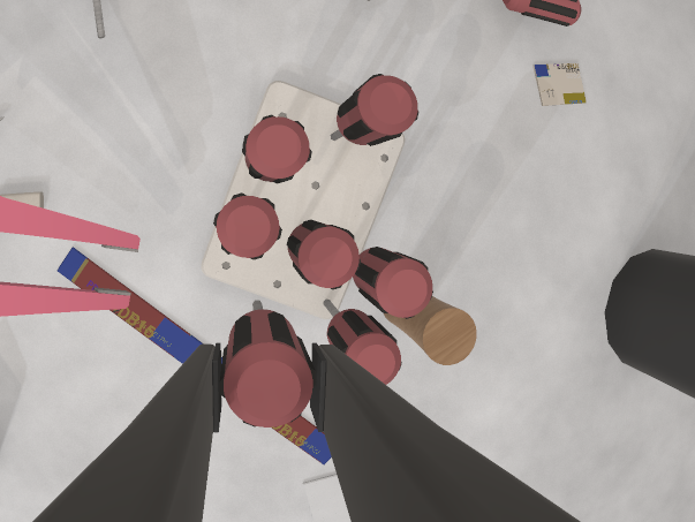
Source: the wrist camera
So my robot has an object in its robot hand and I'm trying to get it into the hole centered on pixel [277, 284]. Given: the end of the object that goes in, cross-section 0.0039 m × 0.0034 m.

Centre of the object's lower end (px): x=257, y=303
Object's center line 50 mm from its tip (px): x=260, y=330
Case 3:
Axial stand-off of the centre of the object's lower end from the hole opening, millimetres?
Hard to tell from nearly end-on: roughly 34 to 63 mm. A look from the side would help.
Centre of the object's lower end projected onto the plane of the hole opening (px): x=253, y=282
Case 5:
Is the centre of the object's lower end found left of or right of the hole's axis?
Left
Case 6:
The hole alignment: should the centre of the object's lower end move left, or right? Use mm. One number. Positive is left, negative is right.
-11.9
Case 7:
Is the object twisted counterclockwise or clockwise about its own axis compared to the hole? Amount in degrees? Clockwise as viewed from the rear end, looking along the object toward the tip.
Unclear from this view: somewhere between 0 degrees and 36 degrees counterclockwise. A closer look or another angle would help.
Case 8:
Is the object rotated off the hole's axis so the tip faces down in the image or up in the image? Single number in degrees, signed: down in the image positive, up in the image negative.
2
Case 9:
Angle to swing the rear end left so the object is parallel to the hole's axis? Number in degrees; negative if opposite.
-1
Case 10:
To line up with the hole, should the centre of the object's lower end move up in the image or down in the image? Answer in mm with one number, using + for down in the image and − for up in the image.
0.7
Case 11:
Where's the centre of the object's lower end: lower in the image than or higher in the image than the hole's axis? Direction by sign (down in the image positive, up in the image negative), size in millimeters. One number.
-0.7
